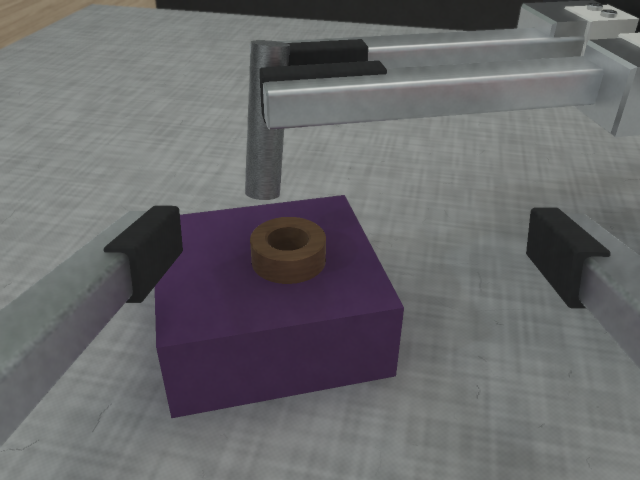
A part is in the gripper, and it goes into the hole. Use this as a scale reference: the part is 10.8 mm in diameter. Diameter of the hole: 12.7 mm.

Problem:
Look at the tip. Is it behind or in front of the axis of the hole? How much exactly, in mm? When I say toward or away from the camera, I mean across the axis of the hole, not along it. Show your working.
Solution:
Tip at x=262, y=193, hole at x=288, y=236
Gap along the axis ≈ 9.9 mm
Pushed straight in, it lands at x=264, y=220
Its miss has a component of 17.7 px away from the viewer
Scale that way ≈ 1.81 px/mm
Offset = 17.7 / 1.81 = 9.8 mm
Final answer: Behind, 9.8 mm
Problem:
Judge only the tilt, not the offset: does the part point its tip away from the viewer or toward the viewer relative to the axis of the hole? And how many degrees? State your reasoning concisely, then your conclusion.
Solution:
Tip at x=262, y=193
30 mm back along its center line: x=267, y=96
If it were straight, that would be at x=257, y=101
The difference has a component of 6.8 px away from the viewer
At about 1.37 px/mm, that's 6.8 / 1.37 = 5.0 mm
Its rear end leans asin(5.0 / 30) = 10° that way, so its tip points toward the viewer
Final answer: Toward, 10°
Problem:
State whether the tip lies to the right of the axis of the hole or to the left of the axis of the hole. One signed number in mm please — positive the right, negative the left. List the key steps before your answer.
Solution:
Tip at x=262, y=193, hole at x=288, y=236
Gap along the axis ≈ 9.9 mm
Pushed straight in, it lands at x=264, y=220
Its miss has a component of 23.3 px to the left
Scale that way ≈ 3.21 px/mm
Offset = 23.3 / 3.21 = 7.3 mm
Final answer: -7.3
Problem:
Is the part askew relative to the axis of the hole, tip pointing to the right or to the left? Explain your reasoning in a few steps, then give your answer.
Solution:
Tip at x=262, y=193
30 mm back along its center line: x=267, y=96
If it were straight, that would be at x=257, y=101
The difference has a component of 10.4 px to the right
At about 3.54 px/mm, that's 10.4 / 3.54 = 2.9 mm
Its rear end leans asin(2.9 / 30) = 6° that way, so its tip points to the left
Final answer: Left
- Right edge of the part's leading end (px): x=279, y=194
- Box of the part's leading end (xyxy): [244, 187, 279, 200]
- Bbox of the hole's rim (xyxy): [267, 225, 308, 249]
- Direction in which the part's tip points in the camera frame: [-0.09, 0.90, 0.43]
